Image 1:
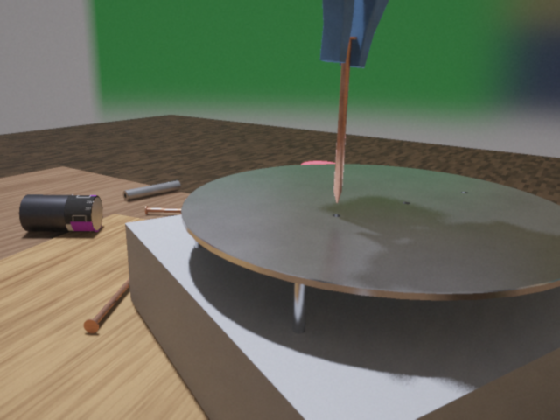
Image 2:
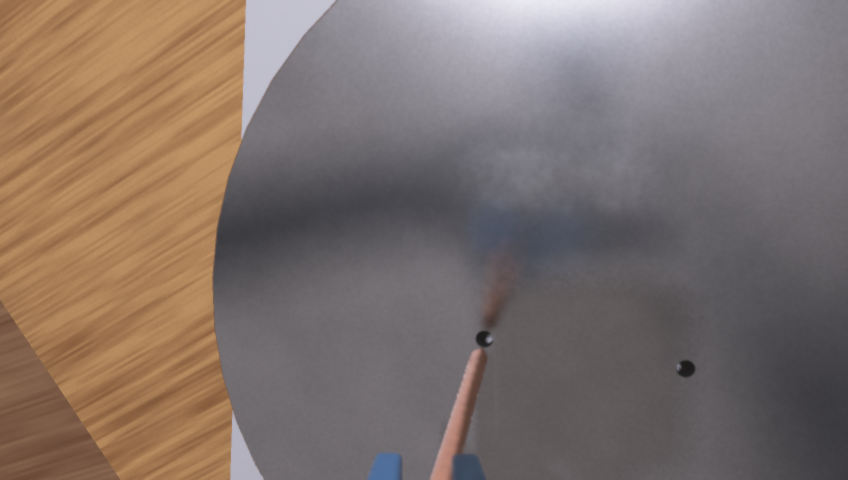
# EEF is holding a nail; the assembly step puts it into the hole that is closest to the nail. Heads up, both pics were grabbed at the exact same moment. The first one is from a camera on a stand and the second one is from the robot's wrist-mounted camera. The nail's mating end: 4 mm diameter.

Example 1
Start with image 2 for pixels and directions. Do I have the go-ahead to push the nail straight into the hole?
Yes. It's lined up and straight, so guide it straight in.
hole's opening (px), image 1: (336, 215)
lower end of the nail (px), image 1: (337, 202)
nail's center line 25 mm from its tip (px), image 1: (340, 152)
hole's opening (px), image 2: (484, 339)
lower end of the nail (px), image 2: (481, 348)
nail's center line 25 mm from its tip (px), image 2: (469, 391)
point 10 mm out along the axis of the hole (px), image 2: (479, 353)
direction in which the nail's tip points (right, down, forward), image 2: [0.17, -0.23, 0.96]
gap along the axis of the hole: 6.7 mm
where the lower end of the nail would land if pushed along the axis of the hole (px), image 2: (484, 338)
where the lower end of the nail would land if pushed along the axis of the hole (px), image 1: (336, 215)
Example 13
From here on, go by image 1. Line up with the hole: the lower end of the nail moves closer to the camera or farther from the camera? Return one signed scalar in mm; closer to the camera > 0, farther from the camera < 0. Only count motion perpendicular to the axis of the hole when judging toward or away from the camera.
+0.1
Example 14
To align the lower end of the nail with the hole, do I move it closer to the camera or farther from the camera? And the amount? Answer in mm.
0.1 mm closer
